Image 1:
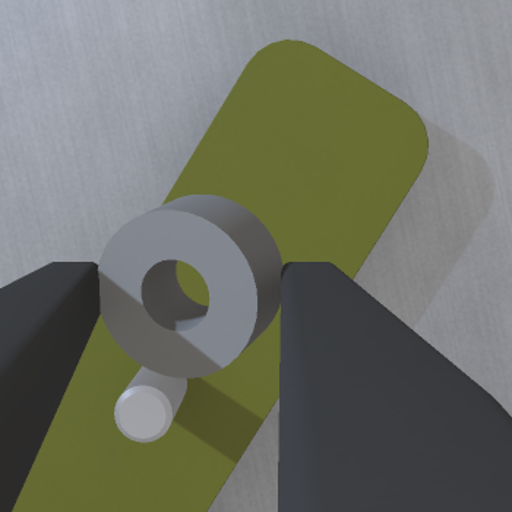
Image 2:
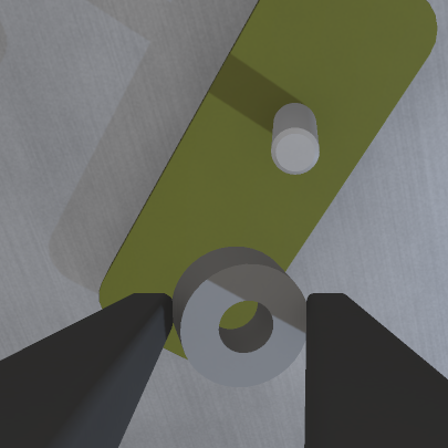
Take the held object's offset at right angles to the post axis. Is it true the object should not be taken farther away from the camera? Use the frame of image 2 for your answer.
Yes
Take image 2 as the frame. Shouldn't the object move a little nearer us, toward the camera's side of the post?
Yes
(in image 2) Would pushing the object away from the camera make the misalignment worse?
Yes
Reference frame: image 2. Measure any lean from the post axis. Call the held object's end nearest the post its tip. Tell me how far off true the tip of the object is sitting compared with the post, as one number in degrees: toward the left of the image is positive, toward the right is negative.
15°
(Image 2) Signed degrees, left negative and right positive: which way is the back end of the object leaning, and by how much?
+15°
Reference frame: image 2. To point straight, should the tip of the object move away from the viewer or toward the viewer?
toward
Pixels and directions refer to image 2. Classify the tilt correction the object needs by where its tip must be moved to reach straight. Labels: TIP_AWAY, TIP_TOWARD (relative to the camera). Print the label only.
TIP_TOWARD
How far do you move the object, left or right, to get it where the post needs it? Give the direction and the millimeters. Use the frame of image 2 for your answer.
10.0 mm right
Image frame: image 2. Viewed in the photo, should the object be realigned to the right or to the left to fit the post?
Right
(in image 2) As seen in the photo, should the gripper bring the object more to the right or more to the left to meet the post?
It should bring it more to the right.
